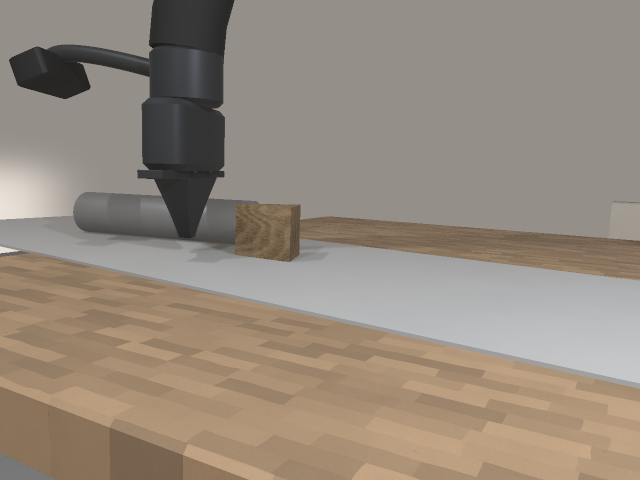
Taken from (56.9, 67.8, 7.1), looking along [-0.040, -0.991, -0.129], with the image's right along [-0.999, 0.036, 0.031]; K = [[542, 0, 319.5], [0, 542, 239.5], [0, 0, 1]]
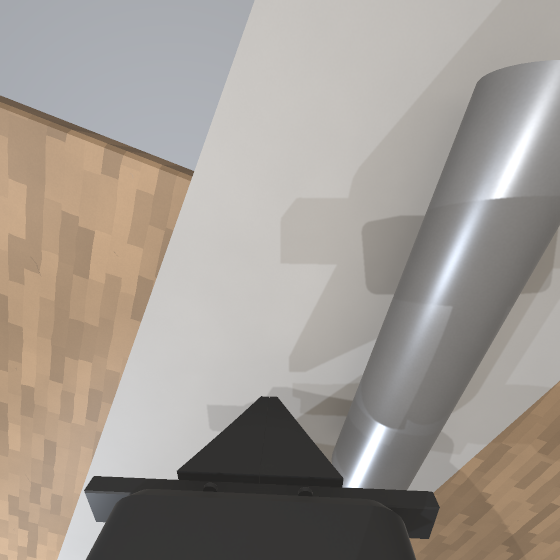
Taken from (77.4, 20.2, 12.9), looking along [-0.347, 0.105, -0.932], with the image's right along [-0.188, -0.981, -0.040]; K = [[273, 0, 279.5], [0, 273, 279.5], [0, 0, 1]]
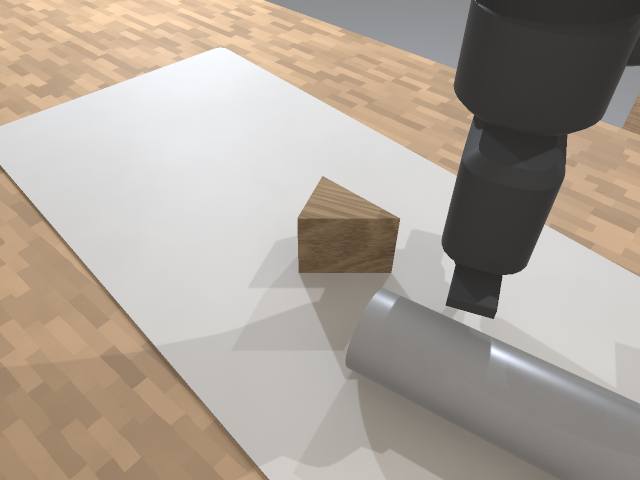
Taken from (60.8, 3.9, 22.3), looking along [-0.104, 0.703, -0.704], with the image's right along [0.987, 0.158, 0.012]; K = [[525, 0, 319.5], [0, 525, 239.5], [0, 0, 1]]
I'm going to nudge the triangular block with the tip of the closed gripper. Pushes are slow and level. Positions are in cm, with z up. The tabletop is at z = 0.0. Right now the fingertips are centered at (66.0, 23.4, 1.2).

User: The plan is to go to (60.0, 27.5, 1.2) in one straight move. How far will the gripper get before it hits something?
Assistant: About 3.5 cm
